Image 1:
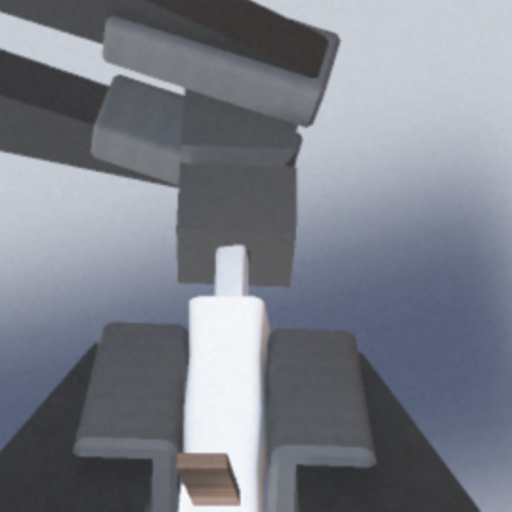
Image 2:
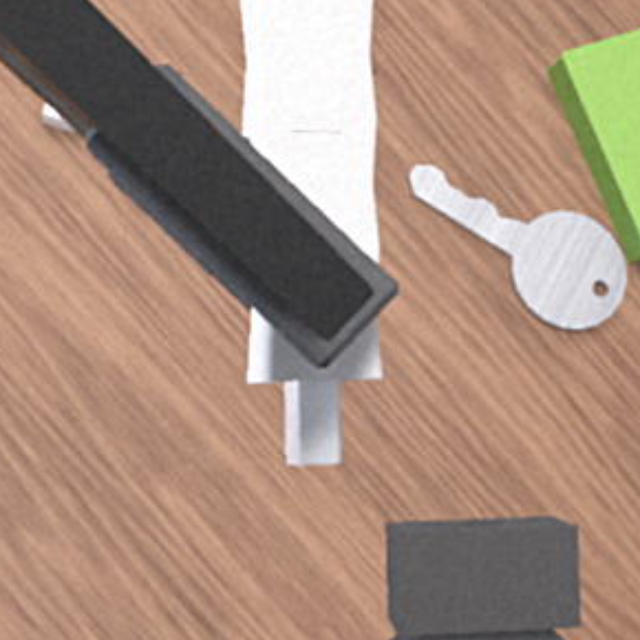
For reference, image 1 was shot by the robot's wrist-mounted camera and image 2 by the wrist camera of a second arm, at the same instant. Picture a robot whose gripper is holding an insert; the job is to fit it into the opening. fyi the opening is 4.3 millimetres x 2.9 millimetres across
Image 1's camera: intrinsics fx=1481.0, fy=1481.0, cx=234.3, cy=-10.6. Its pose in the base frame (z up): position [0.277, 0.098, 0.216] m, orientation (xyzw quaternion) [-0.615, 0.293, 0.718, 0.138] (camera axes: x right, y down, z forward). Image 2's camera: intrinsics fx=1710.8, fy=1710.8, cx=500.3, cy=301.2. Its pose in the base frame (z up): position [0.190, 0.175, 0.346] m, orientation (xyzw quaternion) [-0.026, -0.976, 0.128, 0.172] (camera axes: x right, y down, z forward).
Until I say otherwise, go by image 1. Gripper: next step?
Twist the insert 7° clockwise, as seen from its rear end. Shift the insert 11.2 mm away from the viewer. Then guide it straight in.
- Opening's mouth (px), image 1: (235, 259)
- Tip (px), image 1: (232, 254)
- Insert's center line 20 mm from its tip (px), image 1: (224, 488)
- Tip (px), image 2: (316, 464)
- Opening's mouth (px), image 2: (478, 524)
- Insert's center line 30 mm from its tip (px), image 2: (307, 36)
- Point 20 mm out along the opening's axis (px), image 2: (470, 240)
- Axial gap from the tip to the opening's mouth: 4.6 mm
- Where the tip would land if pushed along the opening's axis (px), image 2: (317, 530)
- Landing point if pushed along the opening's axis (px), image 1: (234, 206)
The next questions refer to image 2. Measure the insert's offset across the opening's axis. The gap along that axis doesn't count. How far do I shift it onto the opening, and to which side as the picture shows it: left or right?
11.2 mm to the right
